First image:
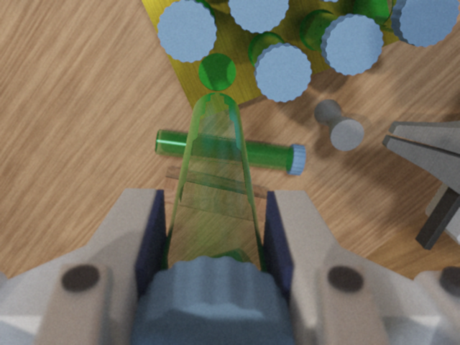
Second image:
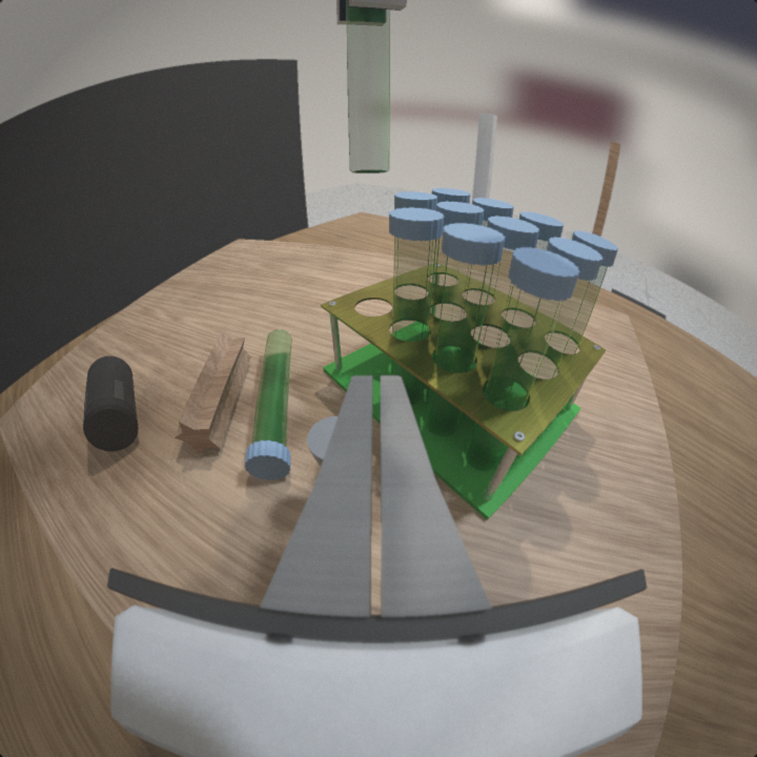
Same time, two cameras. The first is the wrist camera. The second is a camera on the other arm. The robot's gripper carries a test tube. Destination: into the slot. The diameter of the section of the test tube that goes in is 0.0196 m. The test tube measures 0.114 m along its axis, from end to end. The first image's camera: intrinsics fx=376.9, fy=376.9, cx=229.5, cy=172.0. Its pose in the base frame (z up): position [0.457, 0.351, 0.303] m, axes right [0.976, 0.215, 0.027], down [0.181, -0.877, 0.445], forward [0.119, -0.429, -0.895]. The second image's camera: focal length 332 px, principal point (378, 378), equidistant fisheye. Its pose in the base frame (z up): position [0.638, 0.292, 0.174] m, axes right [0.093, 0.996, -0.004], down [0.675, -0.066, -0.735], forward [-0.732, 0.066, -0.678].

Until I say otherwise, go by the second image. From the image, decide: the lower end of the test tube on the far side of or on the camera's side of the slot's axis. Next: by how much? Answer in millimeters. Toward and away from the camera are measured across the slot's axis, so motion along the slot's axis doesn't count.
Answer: 0 mm
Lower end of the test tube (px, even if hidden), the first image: (216, 115)
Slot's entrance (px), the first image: (217, 72)
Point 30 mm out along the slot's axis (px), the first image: (217, 84)
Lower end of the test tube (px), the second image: (369, 171)
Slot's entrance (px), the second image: (373, 306)
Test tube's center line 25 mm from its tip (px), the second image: (369, 123)
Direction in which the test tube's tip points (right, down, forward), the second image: [0.00, 0.74, 0.68]
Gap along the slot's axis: 80 mm
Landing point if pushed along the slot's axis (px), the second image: (371, 306)
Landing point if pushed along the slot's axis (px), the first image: (217, 74)

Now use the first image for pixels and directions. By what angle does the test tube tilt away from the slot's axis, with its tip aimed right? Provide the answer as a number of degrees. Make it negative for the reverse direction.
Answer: 0.0
